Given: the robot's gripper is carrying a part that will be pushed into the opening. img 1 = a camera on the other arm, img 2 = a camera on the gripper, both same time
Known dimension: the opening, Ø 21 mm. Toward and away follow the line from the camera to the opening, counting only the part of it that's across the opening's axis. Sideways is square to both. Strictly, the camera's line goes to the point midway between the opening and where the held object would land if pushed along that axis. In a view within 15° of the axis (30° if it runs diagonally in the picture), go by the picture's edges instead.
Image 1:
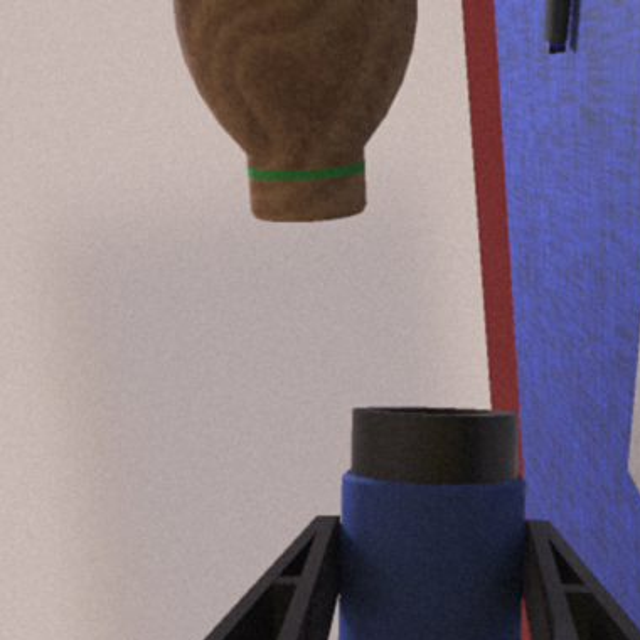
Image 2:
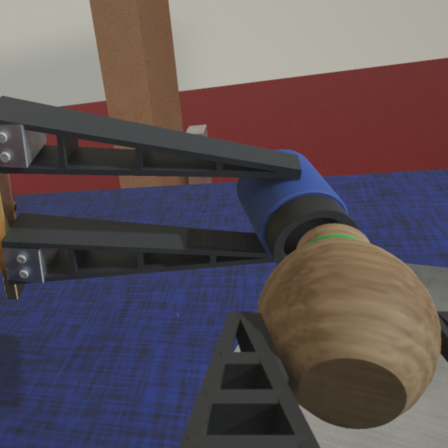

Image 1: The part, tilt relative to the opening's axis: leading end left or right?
Right
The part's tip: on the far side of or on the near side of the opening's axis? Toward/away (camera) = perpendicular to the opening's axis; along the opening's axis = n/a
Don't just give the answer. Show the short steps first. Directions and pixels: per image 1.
Image 1: leading end at (309, 212), opening at (435, 410)
Image 2: leading end at (332, 251), opening at (316, 245)
Let g be the gap along the axis, d the offset away from image 1's camera, and s the offset to the right in image 1
s ≈ -21.4 mm
In image 1 it looks 31.0 mm out along the axis: 1.0 g + 0.05 d = 31.0
In image 2 it looks 2.7 mm across the axis (right is positive): 0.86 d - 0.5 s = 2.7
Solving: g = 31.5 mm, d = -9.3 mm
Final answer: Near side
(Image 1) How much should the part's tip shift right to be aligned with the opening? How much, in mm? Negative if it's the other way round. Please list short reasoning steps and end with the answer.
Leading end at (309, 212), opening at (435, 410)
Gap along the axis ≈ 31.5 mm
Pushed straight in, it lands at (305, 410)
Its miss has a component of 129.7 px left
Scale that way ≈ 6.06 px/mm
Offset = 129.7 / 6.06 = 21.4 mm
Final answer: +21.4
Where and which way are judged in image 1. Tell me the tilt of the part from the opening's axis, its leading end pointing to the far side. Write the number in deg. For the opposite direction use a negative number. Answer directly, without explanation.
+19
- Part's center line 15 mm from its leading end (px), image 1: (302, 113)
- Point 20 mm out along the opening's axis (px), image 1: (438, 292)
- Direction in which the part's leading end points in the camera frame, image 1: [0.05, 0.93, 0.36]
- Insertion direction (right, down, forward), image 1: [-0.02, 1.00, 0.05]
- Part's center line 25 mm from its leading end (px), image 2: (340, 310)
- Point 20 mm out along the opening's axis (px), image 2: (340, 283)
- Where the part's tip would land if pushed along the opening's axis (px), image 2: (292, 194)
